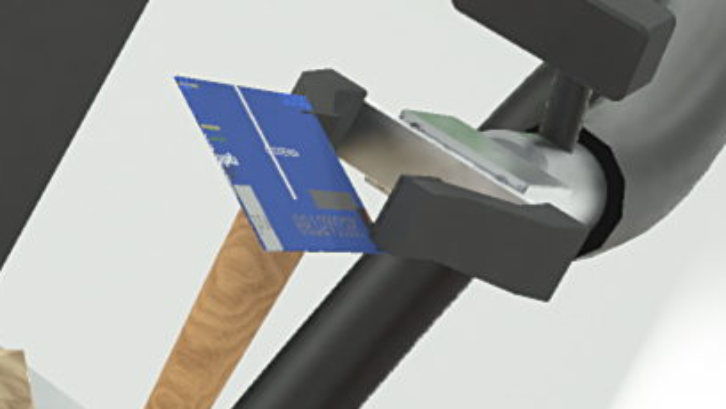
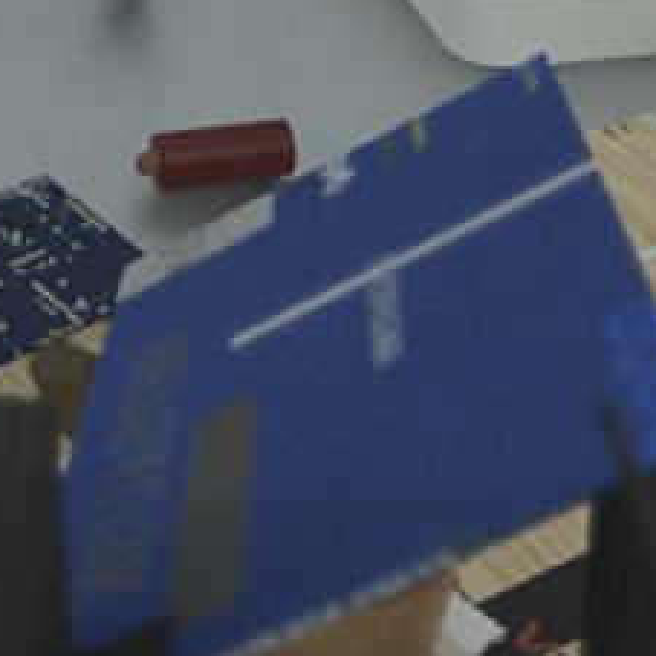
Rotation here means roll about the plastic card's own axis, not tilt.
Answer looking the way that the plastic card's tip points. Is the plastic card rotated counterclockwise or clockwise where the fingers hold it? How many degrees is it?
29 degrees counterclockwise
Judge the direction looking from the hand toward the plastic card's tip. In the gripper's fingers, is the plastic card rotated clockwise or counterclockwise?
Counterclockwise
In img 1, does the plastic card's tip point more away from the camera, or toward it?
Toward
